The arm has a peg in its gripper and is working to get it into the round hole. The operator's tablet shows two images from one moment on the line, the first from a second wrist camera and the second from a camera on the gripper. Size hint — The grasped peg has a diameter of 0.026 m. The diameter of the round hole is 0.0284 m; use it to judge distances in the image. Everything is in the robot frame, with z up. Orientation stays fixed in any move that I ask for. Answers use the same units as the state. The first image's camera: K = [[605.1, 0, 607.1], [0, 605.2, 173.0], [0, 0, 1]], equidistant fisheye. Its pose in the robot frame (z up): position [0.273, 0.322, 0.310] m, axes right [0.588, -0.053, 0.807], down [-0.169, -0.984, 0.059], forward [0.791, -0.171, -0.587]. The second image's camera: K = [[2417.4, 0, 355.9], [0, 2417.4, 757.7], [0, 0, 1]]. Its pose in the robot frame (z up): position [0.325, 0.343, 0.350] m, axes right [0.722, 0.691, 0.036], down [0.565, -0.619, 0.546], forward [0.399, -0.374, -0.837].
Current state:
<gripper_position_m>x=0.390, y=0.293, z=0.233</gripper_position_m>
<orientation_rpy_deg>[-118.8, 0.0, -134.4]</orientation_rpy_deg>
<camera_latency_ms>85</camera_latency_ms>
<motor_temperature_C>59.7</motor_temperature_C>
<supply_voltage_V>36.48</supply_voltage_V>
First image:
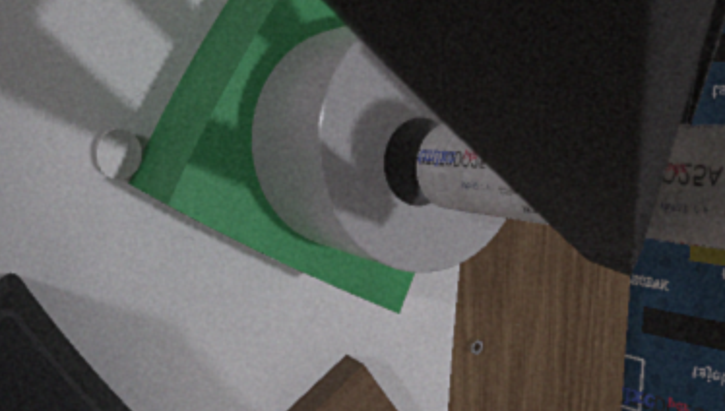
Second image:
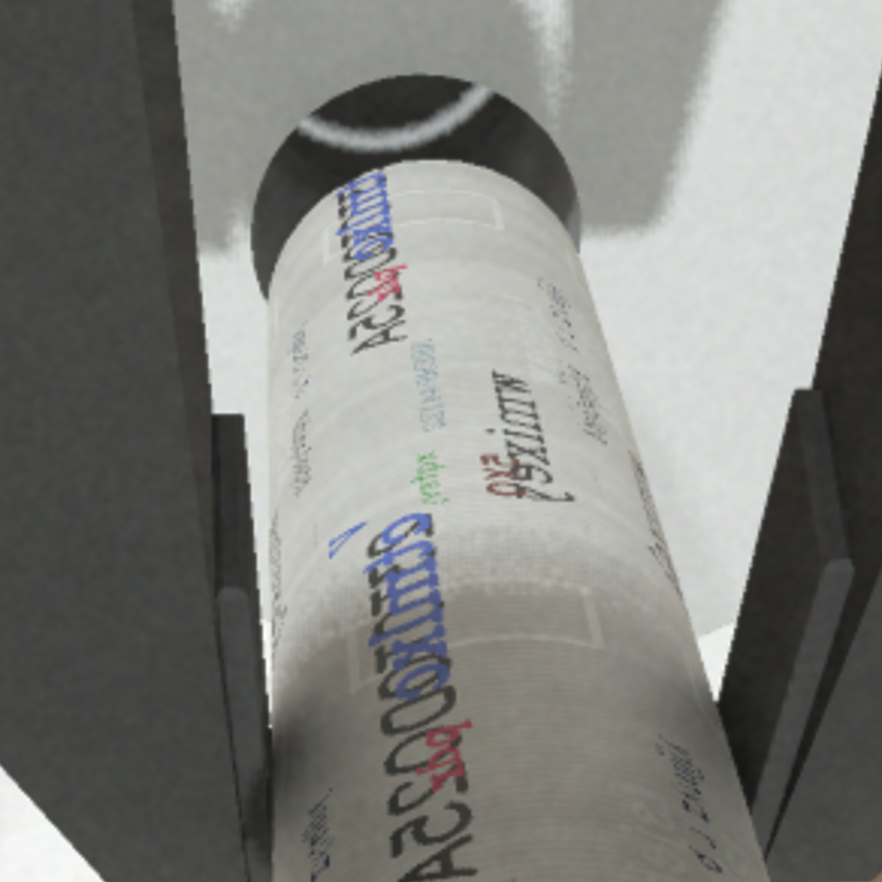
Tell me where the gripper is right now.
x=0.390, y=0.293, z=0.233

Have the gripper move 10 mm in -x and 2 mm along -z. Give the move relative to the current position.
x=-0.010, y=0.000, z=-0.002

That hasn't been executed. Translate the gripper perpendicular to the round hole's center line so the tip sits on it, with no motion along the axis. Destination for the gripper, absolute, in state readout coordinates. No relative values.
x=0.389, y=0.294, z=0.233
